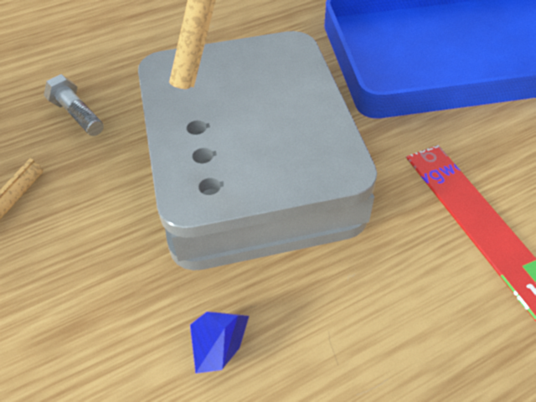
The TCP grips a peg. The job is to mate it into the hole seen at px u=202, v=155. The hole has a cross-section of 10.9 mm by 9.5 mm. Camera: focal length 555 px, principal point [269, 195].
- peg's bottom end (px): [179, 84]
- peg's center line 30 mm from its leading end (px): [196, 13]
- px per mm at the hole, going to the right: 2.3
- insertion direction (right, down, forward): [0.01, 0.62, 0.78]
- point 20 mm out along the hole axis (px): [197, 122]
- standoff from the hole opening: 31.0 mm
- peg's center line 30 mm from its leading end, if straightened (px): [168, 21]
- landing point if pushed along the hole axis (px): [189, 137]

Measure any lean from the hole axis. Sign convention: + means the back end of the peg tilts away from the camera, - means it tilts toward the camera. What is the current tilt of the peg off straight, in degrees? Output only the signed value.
+16

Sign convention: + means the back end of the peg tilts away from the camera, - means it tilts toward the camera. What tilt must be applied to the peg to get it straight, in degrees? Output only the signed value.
-16

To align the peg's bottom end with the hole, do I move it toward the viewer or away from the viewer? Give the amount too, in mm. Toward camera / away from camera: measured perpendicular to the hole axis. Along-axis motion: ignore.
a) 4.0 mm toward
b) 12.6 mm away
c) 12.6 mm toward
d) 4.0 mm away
c

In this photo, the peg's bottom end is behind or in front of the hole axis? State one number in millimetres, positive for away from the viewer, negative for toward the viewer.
12.6

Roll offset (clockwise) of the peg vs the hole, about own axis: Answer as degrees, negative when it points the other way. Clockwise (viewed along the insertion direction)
-3

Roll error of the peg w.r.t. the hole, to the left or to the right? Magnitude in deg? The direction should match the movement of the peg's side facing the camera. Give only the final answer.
right, 3°

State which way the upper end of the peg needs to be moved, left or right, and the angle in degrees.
Left, 22 degrees
